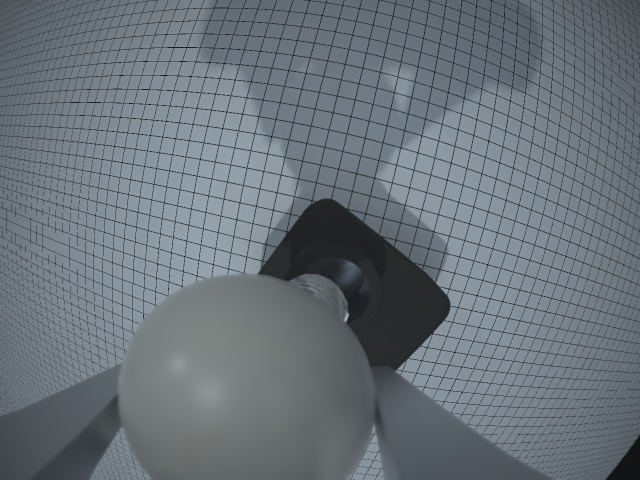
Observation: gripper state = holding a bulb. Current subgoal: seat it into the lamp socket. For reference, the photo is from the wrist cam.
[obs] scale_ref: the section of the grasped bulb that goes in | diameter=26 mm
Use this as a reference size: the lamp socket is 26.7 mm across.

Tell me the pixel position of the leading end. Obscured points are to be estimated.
(313, 307)
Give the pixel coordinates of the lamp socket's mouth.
(332, 293)
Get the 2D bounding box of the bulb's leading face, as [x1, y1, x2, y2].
[282, 275, 345, 336]
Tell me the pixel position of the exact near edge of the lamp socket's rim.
(339, 258)
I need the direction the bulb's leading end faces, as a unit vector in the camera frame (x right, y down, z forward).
[0.21, -0.16, 0.96]
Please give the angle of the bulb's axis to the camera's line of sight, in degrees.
24°
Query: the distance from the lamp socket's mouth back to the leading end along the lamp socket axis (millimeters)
1.9 mm
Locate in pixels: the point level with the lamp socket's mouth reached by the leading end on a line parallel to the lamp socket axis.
(313, 305)
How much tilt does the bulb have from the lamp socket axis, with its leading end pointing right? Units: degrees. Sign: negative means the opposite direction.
8
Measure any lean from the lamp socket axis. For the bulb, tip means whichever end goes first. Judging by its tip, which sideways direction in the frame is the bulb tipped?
Right
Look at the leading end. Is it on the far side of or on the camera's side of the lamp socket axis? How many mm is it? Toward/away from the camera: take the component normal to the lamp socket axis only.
Far side, 5.7 mm
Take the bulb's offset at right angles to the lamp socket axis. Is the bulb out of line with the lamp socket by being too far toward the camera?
No
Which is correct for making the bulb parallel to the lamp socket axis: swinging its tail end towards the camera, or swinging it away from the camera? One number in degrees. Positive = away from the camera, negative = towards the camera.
1
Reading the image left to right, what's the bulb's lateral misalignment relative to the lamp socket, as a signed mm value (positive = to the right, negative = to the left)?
-6.0 mm
